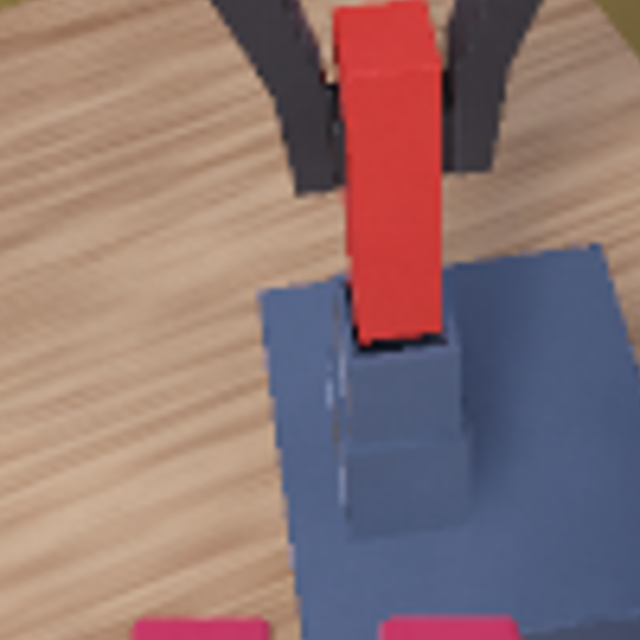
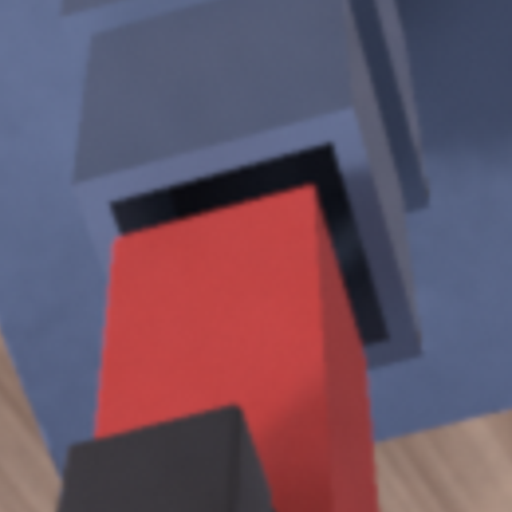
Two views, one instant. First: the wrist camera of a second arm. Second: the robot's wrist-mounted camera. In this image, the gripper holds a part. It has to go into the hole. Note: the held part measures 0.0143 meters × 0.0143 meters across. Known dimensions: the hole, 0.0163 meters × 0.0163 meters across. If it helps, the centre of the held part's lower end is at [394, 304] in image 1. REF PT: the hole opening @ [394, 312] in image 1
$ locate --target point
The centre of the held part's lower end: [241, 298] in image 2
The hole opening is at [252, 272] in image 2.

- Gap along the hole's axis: 4 mm
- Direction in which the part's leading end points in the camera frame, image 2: [0.00, -0.58, 0.81]
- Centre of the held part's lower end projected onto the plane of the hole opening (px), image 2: [241, 273]
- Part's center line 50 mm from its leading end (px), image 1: [388, 122]
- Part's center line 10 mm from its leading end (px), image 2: [242, 370]
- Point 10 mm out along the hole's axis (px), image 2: [253, 341]
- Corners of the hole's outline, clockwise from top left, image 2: [108, 202], [332, 141], [390, 339], [177, 394]

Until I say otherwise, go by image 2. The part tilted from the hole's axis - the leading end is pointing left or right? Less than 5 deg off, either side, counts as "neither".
neither
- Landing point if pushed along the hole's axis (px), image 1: [394, 316]
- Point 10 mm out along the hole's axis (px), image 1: [393, 280]
